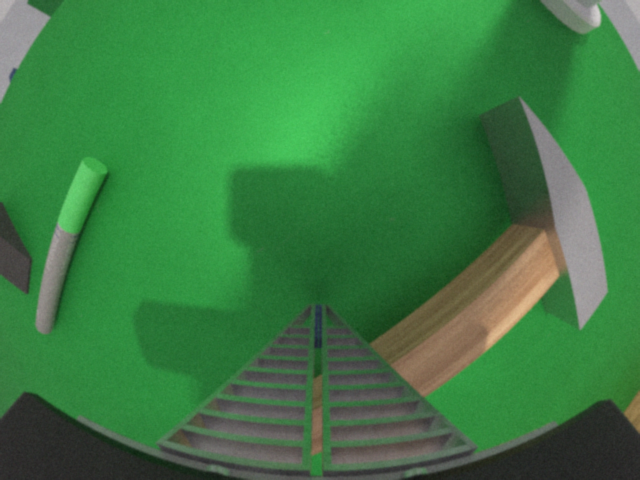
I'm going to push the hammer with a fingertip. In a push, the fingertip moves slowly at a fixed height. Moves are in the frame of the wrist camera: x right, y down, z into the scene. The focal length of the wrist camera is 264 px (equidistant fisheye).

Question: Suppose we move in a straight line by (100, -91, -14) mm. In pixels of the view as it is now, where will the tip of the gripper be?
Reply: (517, 117)

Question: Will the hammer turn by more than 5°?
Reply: Yes

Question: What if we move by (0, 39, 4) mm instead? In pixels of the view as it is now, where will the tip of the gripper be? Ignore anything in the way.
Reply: (318, 382)
